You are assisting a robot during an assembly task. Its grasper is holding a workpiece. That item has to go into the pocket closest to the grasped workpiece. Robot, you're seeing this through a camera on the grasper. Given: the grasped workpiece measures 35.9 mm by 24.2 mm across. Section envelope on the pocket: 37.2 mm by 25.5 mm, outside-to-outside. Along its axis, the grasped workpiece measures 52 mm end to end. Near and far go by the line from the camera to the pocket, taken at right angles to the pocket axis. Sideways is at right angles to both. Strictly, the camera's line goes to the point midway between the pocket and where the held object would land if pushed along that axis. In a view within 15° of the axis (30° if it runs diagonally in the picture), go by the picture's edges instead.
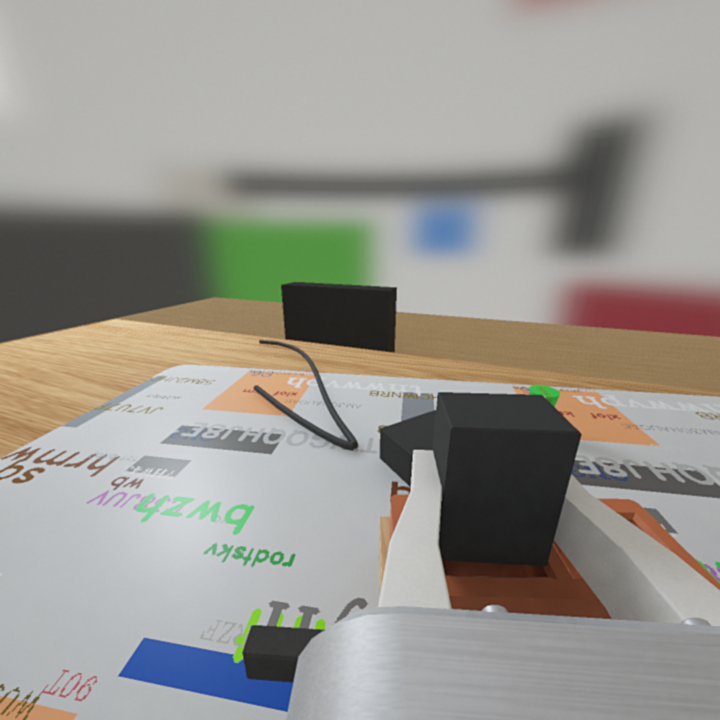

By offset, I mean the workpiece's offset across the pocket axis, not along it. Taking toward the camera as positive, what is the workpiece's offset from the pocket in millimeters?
-1 mm
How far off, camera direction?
1 mm too far from the camera.
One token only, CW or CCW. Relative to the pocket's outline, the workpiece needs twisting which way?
CCW
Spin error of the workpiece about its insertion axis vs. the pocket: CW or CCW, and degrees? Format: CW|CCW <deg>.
CW 2
